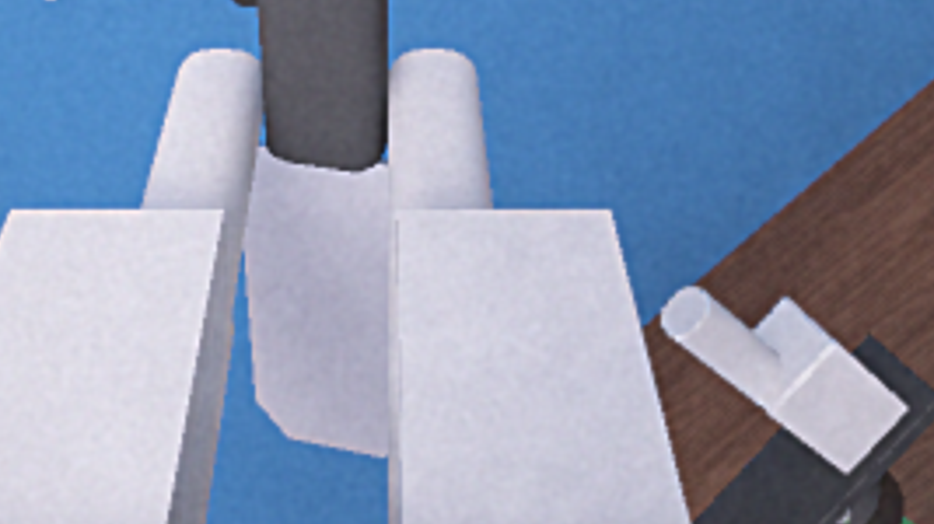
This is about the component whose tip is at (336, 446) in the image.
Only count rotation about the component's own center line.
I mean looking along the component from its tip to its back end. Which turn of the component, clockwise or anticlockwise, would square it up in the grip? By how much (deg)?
clockwise, 13 degrees
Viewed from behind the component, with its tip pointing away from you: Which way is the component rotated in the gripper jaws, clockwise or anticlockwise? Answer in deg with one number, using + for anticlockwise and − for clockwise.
-13
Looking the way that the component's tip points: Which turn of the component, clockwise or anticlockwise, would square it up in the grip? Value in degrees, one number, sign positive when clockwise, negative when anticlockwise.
-13
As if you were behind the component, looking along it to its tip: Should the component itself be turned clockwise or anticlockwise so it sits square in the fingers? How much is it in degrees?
anticlockwise, 13 degrees
